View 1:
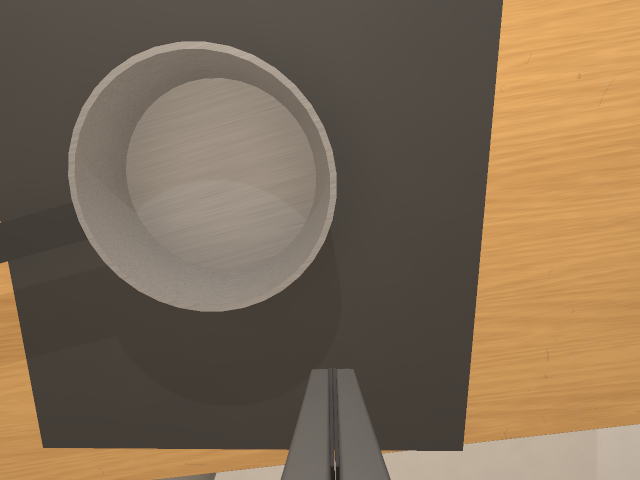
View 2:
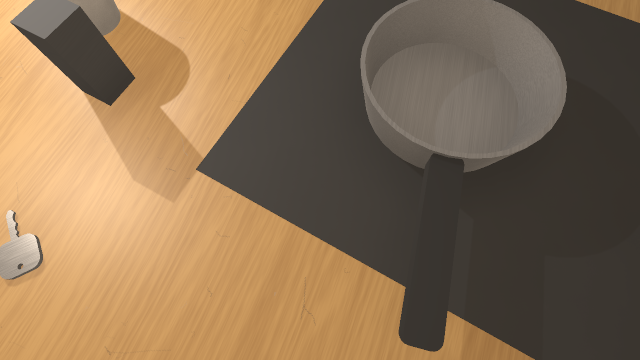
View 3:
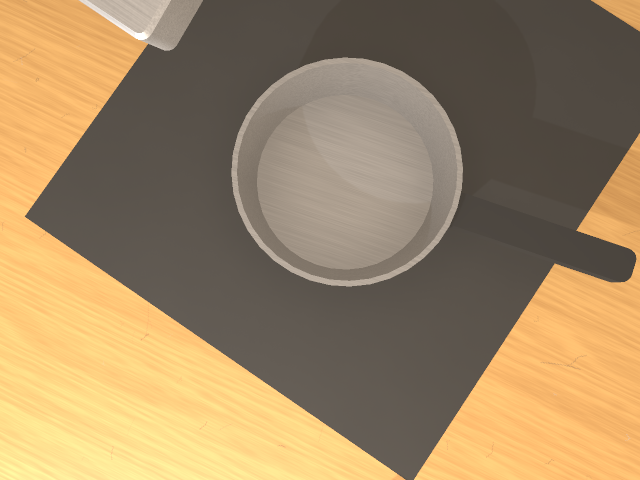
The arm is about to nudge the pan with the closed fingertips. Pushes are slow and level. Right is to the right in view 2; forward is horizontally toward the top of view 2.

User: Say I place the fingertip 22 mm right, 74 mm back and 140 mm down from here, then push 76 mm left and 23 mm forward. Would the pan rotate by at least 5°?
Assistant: No.
